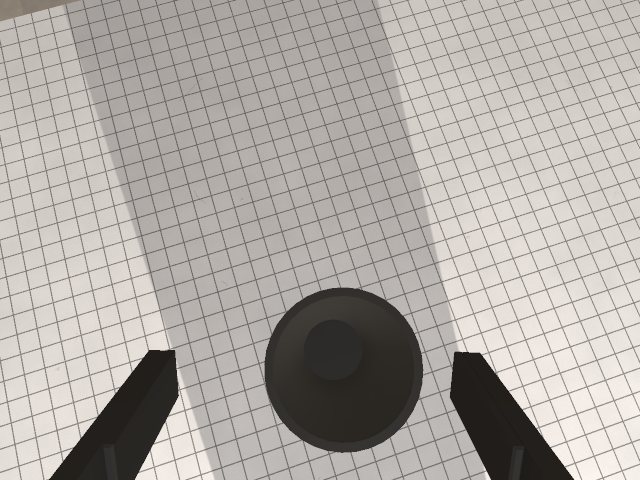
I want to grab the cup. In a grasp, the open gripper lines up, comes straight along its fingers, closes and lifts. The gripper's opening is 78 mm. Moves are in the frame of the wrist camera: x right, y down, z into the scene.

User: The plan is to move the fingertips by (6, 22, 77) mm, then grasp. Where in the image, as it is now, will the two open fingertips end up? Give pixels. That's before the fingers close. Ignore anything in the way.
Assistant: (246, 367) and (412, 368)

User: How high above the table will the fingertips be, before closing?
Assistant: 70 mm

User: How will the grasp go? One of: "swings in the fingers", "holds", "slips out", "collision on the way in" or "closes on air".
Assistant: holds
